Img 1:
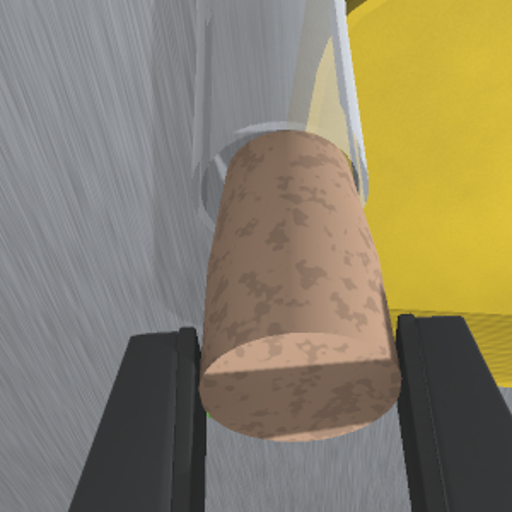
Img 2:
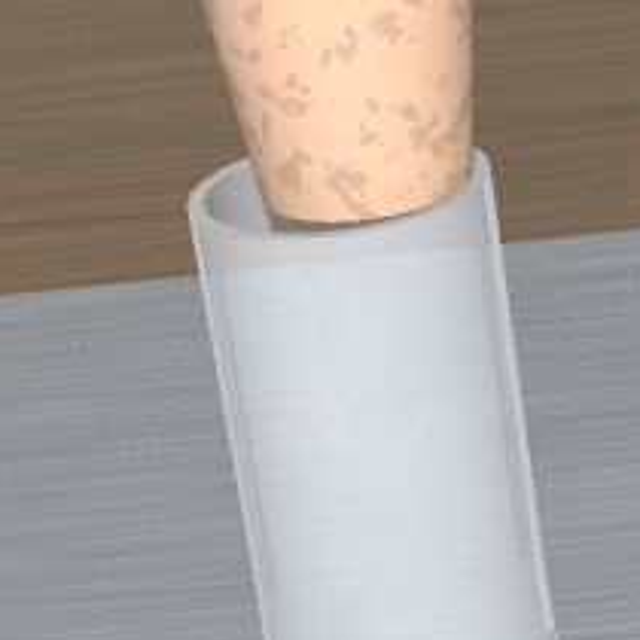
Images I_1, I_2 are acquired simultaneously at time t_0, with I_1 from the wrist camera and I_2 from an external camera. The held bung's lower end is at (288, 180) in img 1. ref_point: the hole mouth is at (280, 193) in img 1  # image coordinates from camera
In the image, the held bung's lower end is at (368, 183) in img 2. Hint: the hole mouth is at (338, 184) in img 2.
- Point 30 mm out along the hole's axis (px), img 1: (289, 381)
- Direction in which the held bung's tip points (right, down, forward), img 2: [0.11, 0.88, 0.47]
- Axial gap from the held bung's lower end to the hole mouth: 0.01 cm
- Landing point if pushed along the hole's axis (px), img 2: (368, 185)
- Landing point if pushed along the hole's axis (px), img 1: (288, 179)
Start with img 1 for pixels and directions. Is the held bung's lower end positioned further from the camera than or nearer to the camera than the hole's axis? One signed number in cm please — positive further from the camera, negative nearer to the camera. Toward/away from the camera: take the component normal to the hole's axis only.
-0.25
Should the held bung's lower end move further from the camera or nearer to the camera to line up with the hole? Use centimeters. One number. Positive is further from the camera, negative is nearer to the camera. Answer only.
0.25
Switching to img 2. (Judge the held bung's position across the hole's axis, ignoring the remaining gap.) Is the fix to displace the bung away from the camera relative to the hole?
Yes
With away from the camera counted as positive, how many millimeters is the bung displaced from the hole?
-1.4 mm
